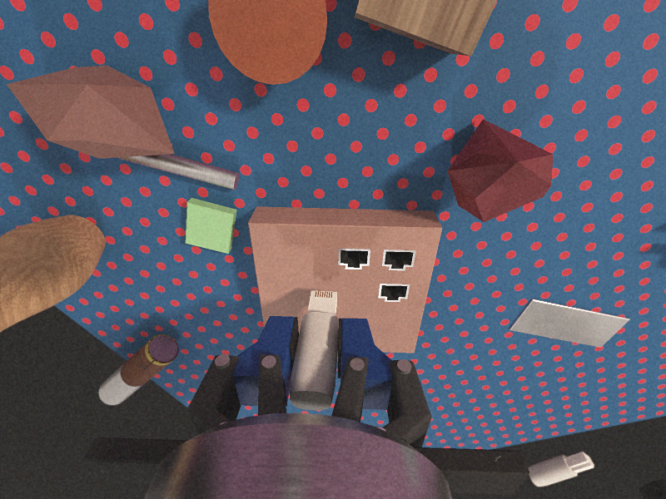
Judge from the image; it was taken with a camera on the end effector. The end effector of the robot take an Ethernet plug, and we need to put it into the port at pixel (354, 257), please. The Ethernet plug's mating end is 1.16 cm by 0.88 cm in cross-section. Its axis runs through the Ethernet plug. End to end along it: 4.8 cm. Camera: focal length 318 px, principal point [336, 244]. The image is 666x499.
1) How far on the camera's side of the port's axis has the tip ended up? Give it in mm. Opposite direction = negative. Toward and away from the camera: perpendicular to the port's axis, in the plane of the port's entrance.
-16.4
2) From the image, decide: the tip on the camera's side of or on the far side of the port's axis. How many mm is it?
16.4 mm to the far side
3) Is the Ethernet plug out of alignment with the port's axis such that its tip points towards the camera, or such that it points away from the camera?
Towards
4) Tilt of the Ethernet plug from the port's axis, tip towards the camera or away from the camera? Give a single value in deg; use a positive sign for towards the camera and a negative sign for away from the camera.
4
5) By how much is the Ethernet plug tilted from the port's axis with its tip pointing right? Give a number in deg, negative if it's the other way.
2
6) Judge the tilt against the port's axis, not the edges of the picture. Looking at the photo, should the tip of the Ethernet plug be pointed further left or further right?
It should be pointed further left.
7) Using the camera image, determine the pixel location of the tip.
[324, 295]
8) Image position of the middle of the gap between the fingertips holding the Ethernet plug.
[318, 332]
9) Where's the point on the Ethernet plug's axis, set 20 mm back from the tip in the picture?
[319, 332]
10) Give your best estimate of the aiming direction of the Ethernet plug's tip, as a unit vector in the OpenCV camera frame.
[0.06, -0.60, 0.80]
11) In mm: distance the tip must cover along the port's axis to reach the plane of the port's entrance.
7.9 mm
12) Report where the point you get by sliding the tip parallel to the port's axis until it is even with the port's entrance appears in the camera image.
[325, 284]
